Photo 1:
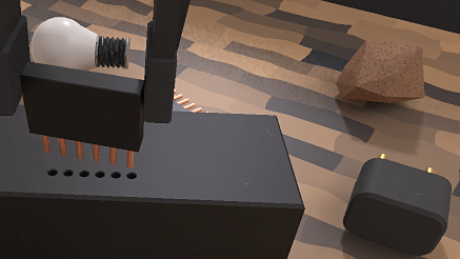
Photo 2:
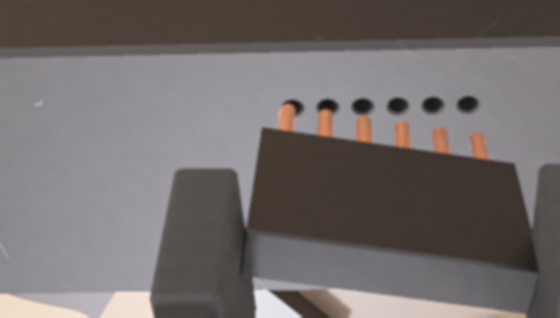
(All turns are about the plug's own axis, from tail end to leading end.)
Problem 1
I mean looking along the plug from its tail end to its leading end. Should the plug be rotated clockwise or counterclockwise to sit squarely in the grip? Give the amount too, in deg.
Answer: 11° counterclockwise
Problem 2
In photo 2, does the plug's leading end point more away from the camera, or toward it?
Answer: Away
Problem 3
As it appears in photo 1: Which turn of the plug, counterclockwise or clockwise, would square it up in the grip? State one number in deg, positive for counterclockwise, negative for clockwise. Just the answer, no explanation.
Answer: 11
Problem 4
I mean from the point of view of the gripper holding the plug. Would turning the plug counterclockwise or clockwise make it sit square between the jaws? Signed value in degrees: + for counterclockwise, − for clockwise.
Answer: 11
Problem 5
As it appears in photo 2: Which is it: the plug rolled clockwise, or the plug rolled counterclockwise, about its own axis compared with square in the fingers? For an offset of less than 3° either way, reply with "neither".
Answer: Clockwise
